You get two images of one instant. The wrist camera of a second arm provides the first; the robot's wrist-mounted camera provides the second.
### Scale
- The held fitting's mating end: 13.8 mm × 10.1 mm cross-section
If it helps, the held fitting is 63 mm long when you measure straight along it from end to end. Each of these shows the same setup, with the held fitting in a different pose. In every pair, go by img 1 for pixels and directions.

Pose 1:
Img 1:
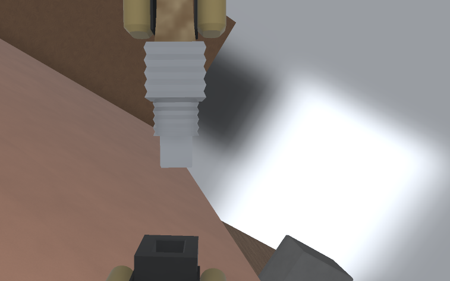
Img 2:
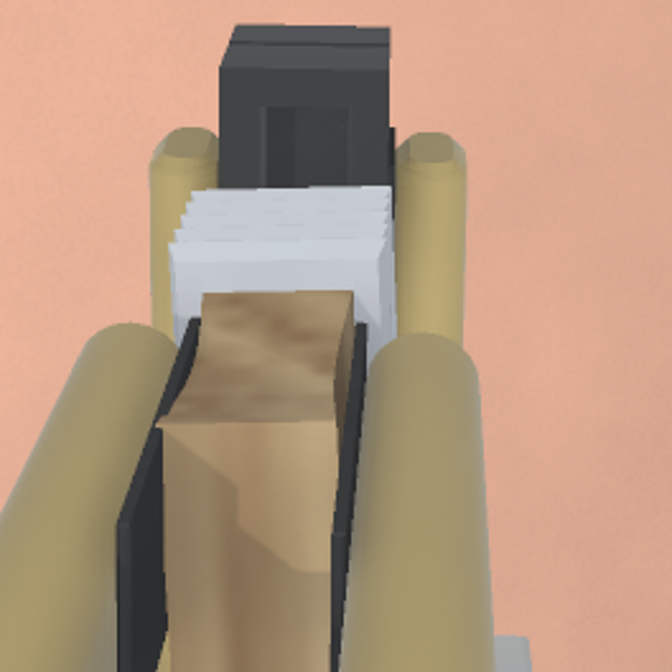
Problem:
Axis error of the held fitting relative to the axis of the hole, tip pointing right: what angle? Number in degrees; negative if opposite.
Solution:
1
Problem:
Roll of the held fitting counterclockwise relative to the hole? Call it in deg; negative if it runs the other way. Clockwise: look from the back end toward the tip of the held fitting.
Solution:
3
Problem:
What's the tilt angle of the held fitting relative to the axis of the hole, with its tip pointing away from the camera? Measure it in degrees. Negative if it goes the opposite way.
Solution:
-1
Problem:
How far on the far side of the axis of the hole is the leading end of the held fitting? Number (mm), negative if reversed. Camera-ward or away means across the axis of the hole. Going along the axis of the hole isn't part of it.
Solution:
0
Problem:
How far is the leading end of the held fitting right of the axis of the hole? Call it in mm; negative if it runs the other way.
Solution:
2

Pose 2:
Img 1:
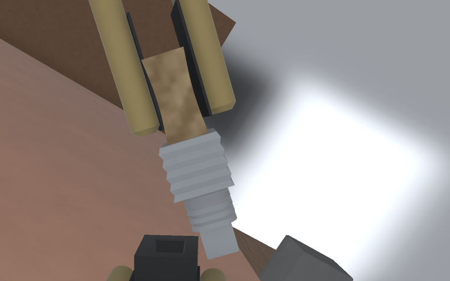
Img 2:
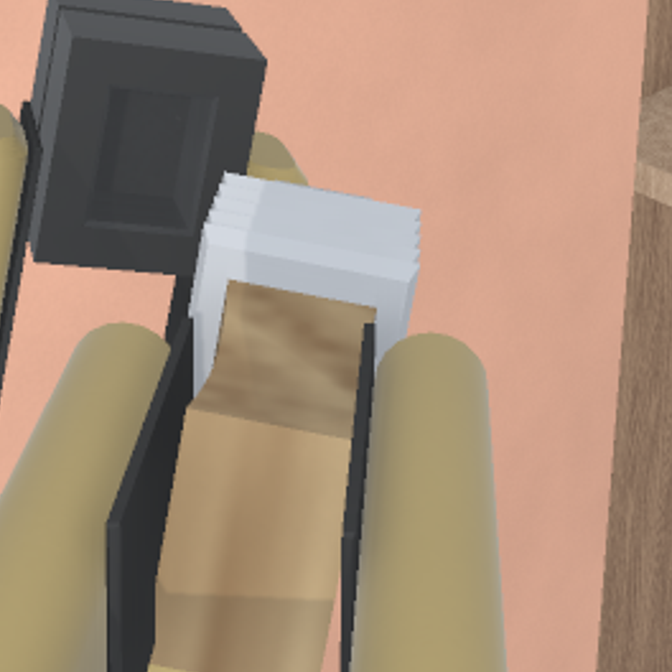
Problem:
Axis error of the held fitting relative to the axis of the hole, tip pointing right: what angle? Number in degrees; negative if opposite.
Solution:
18
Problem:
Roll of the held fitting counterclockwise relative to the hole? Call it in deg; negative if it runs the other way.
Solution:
1
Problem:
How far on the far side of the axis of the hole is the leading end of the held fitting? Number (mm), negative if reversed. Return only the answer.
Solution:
-7
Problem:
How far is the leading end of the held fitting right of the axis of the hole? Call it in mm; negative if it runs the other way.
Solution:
18

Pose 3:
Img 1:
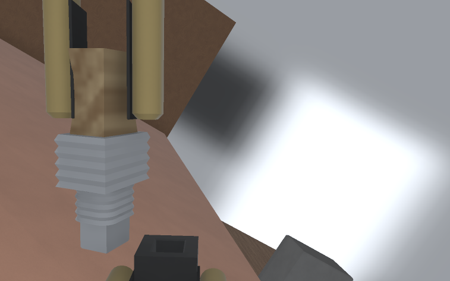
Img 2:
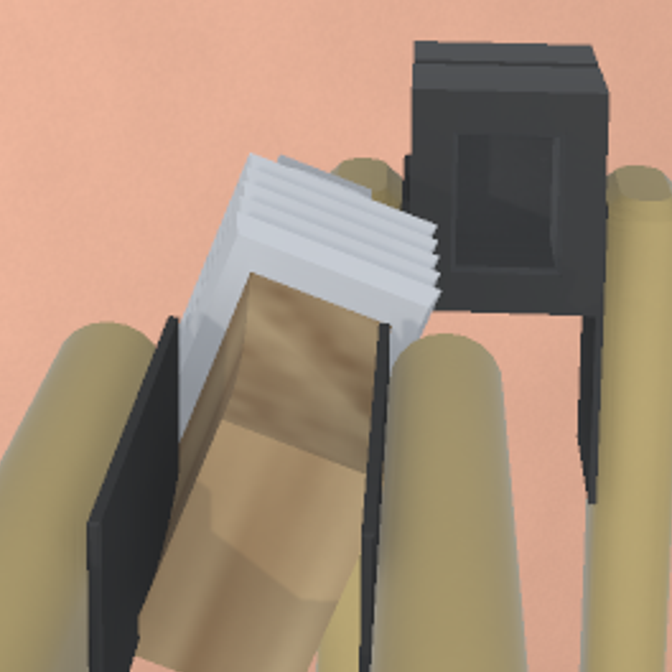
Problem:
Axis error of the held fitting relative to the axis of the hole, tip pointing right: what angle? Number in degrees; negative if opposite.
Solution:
-1
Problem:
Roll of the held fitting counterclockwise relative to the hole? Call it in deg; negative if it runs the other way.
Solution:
-21
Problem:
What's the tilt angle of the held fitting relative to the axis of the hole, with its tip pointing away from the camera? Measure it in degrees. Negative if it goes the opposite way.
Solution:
3
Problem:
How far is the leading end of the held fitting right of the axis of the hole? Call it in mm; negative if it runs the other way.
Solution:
-21
